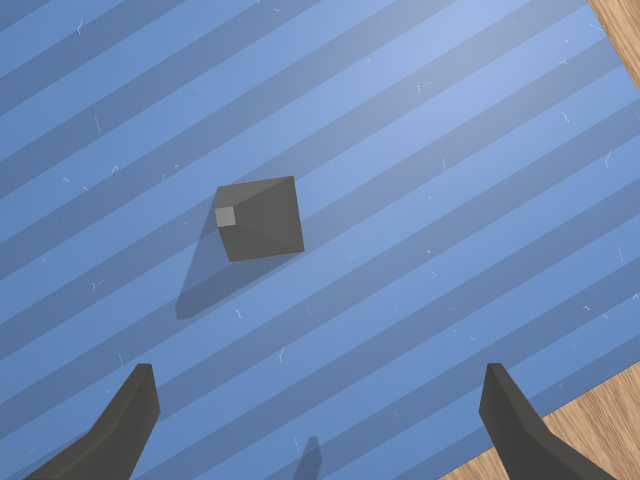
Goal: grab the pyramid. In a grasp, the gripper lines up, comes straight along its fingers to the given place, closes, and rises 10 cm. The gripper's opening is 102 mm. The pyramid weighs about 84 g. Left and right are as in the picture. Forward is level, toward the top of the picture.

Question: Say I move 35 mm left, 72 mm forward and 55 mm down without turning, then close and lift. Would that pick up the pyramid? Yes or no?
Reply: No
